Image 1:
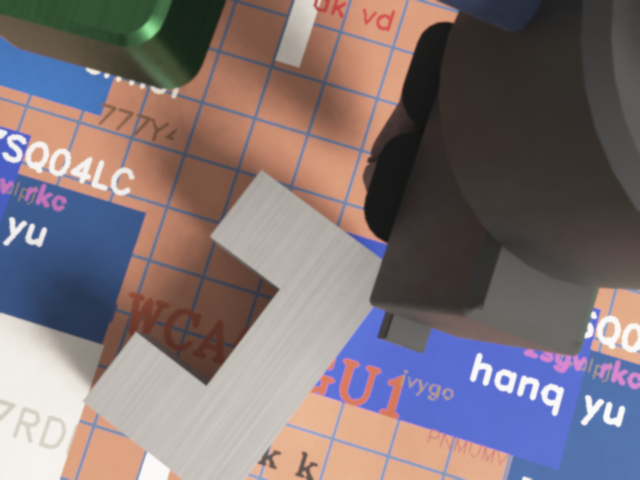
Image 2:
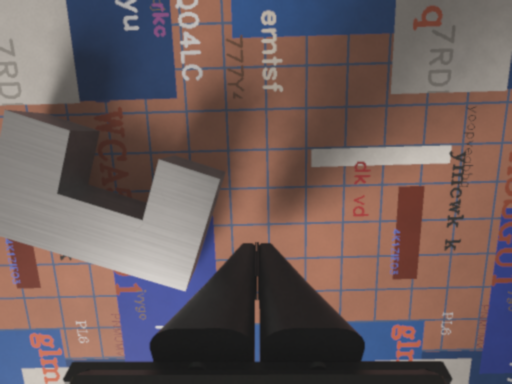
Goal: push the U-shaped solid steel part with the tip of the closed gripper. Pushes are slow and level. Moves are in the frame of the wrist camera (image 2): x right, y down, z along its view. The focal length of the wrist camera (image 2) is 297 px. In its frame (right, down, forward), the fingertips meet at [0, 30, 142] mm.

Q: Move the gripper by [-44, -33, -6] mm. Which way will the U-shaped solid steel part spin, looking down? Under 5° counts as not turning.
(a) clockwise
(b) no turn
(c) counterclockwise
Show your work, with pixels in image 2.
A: The push goes from [256, 253] to [161, 184].
In image 2, it goes mostly left.
The center of mass is at [111, 206].
The push's line passes above the center of mass.
Pushing left, above the center of mass, turns it counterclockwise.
Answer: c

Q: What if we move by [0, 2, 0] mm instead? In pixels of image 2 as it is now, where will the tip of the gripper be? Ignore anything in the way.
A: [256, 258]
